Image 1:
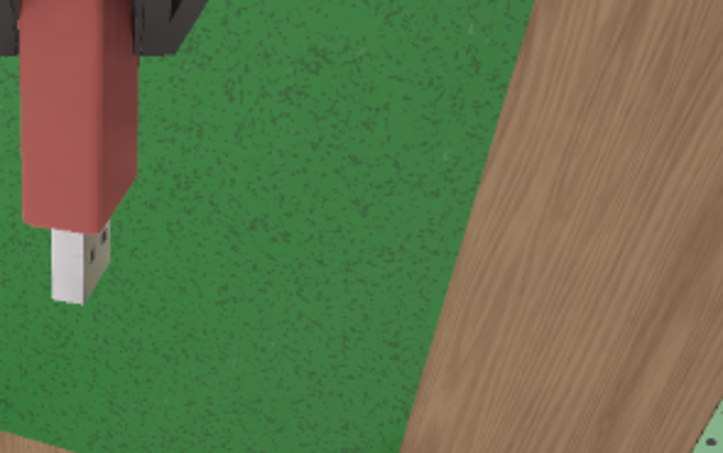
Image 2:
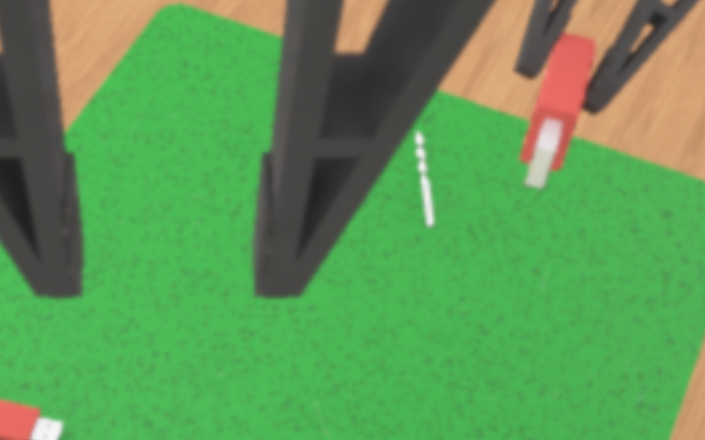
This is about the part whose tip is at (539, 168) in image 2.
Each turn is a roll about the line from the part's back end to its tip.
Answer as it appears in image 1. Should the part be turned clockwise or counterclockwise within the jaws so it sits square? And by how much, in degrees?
counterclockwise, 18 degrees
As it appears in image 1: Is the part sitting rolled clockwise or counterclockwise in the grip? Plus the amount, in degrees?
clockwise, 18 degrees
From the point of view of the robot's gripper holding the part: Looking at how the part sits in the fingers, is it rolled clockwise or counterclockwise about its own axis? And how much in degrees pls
clockwise, 18 degrees
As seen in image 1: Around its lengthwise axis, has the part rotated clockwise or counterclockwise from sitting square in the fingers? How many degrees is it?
clockwise, 18 degrees
